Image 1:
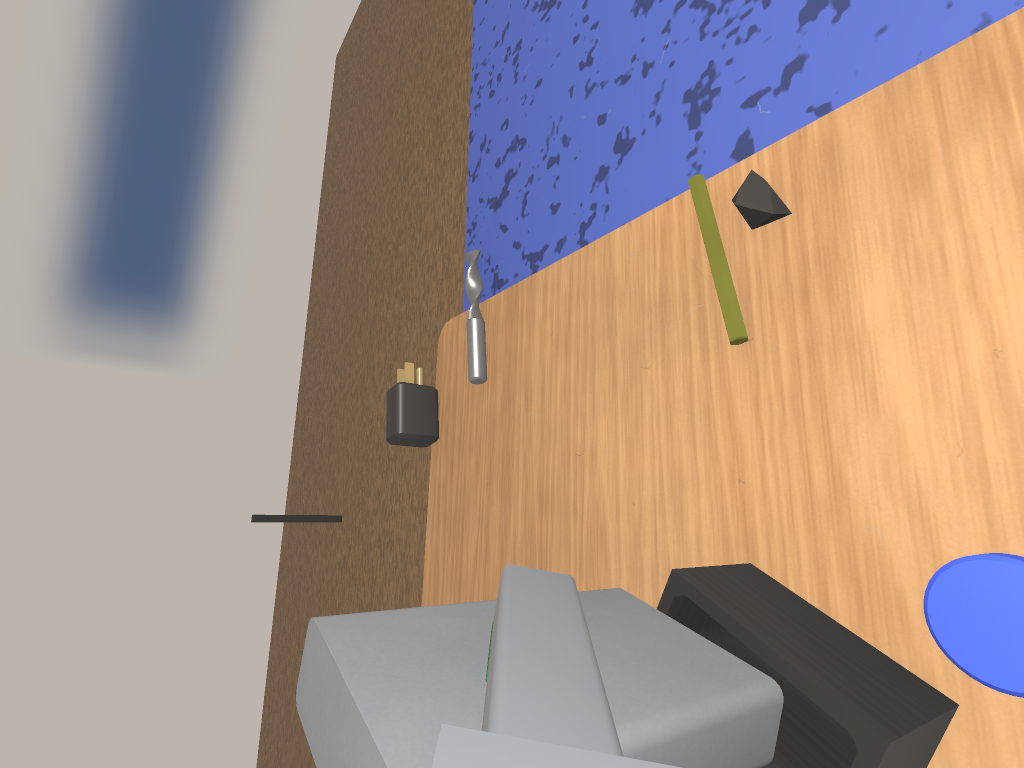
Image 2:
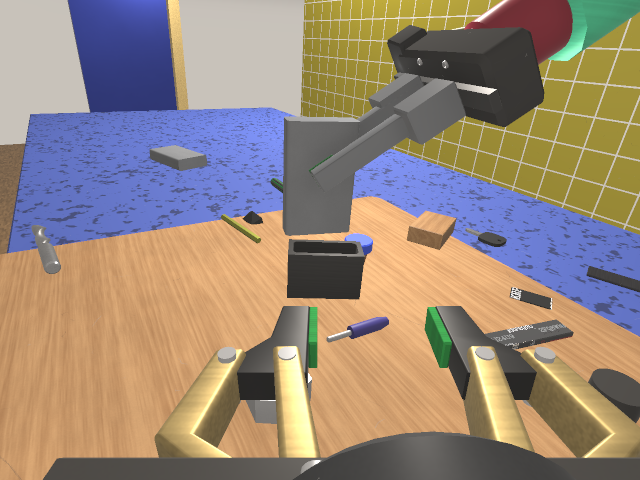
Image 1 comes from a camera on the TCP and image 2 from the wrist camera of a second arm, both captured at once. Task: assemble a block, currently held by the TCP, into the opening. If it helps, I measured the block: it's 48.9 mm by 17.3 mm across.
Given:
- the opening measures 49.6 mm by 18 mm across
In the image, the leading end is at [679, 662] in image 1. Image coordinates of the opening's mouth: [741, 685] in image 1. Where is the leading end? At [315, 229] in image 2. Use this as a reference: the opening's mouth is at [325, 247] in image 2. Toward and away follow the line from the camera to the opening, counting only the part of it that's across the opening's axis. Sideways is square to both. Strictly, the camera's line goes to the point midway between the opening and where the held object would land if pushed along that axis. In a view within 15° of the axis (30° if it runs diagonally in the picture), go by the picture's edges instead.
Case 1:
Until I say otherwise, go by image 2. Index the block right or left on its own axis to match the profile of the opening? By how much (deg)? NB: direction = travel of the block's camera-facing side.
12 degrees left
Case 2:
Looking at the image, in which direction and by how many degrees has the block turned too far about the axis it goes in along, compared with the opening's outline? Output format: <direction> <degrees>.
counterclockwise 12
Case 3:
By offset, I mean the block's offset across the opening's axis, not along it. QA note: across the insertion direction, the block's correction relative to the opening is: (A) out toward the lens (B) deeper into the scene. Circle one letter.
A
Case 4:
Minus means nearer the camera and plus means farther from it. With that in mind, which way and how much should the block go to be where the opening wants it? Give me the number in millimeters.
-1.3 mm
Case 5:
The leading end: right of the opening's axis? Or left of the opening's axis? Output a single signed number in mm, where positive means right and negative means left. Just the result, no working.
-8.3
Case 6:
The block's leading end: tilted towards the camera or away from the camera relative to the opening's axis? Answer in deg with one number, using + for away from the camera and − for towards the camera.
0
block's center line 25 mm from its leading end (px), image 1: [602, 680]
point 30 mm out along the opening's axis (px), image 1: [657, 710]
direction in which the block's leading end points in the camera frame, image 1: [0.81, 0.15, 0.56]
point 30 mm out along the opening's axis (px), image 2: [328, 211]
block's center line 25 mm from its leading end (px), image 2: [317, 197]
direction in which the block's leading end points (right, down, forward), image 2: [-0.06, 0.89, 0.45]
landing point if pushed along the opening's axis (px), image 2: [314, 246]
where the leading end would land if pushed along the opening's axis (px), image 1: [716, 654]
